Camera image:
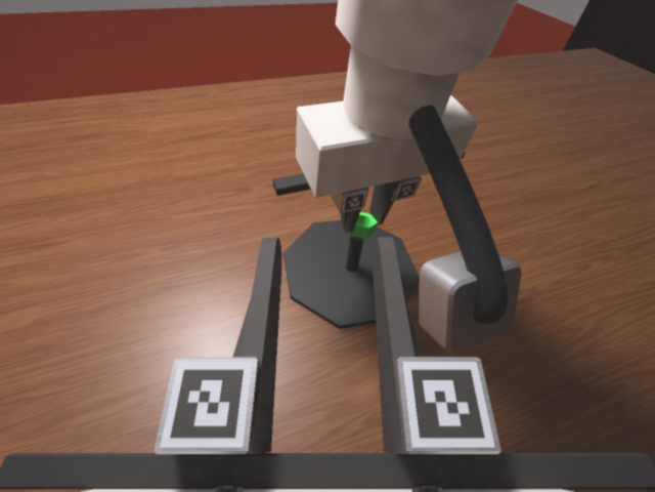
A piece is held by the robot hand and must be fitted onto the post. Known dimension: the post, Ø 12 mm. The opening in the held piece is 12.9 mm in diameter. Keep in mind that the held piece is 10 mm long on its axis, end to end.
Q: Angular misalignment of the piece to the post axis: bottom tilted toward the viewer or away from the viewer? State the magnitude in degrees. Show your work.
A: Bottom at [360, 230]
10 mm back along its center line: [362, 219]
If it were straight, that would be at [362, 221]
The difference has a component of 1.9 px away from the viewer
At about 0.93 px/mm, that's 1.9 / 0.93 = 2.0 mm
Its tail end leans asin(2.0 / 10) = 12° that way, so its bottom points toward the viewer
So: toward, 12°
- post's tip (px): [356, 236]
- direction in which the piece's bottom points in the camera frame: [-0.12, 0.79, 0.60]
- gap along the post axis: 7.5 mm
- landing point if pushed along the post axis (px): [359, 237]
